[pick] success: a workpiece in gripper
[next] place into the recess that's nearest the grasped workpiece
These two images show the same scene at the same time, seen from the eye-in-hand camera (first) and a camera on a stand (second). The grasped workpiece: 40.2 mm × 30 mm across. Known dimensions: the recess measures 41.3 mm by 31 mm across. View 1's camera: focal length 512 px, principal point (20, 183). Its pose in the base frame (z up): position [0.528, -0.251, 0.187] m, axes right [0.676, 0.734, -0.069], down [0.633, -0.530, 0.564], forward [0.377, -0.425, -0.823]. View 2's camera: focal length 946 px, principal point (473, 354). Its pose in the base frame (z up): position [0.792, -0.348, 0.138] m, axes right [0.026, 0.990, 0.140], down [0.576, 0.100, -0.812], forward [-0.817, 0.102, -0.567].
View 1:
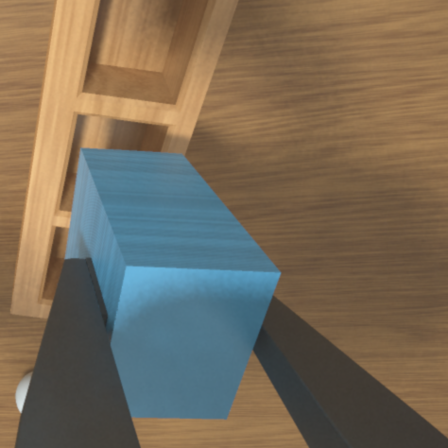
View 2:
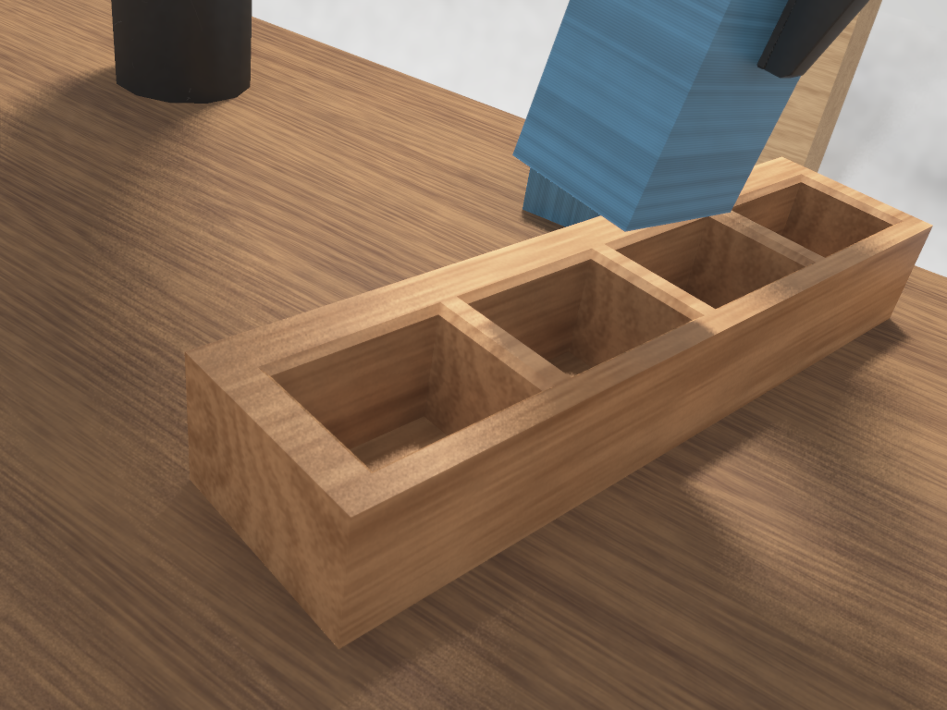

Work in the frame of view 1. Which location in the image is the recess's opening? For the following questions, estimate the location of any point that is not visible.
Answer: (110, 173)
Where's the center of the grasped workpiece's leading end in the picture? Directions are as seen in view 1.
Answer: (120, 211)
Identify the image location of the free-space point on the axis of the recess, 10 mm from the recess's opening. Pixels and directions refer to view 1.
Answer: (112, 189)
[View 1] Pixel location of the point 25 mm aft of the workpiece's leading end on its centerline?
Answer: (140, 257)
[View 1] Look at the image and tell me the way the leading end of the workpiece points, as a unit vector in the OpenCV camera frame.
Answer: [-0.04, -0.44, 0.90]
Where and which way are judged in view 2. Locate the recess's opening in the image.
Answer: (583, 306)
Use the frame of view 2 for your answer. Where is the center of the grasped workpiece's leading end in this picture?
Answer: (625, 184)
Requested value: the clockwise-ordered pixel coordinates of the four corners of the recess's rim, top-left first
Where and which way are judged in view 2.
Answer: (467, 297), (592, 252), (694, 313), (571, 371)
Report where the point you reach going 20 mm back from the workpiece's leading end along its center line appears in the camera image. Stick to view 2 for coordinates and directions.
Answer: (665, 93)
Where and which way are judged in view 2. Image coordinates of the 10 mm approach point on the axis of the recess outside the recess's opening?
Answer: (592, 266)
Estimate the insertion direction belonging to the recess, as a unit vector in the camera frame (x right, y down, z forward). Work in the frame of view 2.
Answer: [-0.14, 0.81, 0.57]
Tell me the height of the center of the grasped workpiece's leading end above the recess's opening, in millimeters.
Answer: 28.1 mm
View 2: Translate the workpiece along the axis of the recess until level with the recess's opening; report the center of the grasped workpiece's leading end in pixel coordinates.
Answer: (596, 300)
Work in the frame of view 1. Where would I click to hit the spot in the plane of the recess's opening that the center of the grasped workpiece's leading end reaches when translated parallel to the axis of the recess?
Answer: (113, 162)
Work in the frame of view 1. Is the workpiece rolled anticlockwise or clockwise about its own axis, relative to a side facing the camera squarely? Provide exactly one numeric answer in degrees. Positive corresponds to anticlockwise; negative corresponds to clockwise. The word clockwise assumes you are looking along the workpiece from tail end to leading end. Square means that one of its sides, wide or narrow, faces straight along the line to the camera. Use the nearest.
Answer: -30
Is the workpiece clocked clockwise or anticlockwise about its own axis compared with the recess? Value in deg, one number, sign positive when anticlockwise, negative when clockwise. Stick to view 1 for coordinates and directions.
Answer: 2
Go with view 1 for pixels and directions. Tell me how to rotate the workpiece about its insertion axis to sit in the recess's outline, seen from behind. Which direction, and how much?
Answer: Clockwise, 2 degrees
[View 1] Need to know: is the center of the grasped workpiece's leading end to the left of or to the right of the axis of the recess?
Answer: Right
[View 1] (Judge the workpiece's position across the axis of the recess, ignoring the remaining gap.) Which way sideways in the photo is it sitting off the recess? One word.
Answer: right
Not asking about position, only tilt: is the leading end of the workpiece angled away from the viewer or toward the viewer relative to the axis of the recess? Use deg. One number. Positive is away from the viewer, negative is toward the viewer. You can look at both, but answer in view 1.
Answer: 7
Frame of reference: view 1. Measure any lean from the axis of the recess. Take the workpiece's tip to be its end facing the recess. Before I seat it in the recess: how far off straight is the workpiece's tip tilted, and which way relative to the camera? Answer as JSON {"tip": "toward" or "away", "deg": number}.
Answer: {"tip": "away", "deg": 7}
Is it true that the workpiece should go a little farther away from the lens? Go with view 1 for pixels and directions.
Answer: Yes
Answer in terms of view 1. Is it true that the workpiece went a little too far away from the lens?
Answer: No
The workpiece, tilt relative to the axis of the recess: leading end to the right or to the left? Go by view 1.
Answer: Left
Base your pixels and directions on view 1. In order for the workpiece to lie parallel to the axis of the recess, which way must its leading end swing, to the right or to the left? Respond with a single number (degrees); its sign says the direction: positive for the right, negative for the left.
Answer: 8
